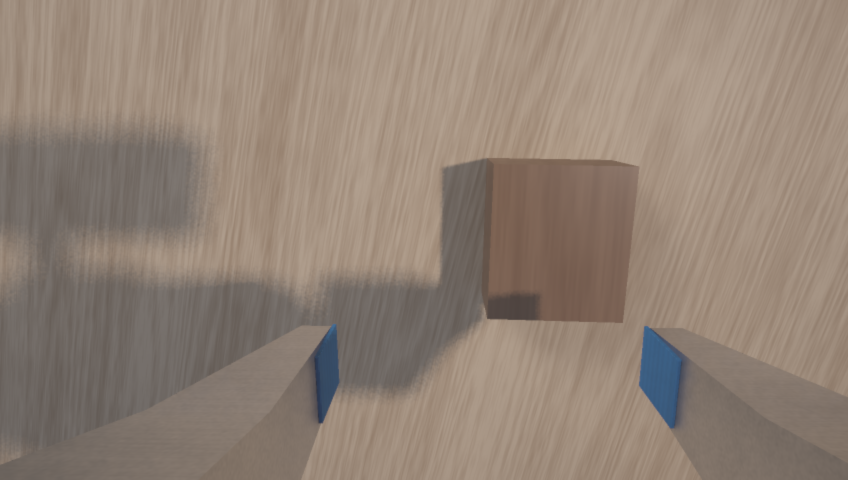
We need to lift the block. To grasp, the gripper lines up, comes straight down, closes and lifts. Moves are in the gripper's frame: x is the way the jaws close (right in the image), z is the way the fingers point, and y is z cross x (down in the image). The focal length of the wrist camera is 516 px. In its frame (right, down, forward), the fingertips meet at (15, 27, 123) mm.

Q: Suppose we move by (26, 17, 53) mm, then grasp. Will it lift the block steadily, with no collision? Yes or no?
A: No
